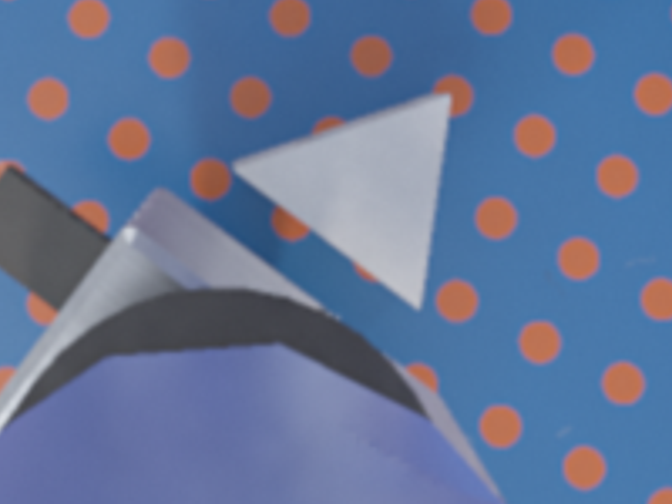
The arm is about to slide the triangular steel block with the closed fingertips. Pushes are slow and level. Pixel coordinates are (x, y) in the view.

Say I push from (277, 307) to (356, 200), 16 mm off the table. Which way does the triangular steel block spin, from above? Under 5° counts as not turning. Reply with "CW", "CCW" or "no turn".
no turn

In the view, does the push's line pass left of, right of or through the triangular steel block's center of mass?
Through it

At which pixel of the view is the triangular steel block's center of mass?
(362, 186)
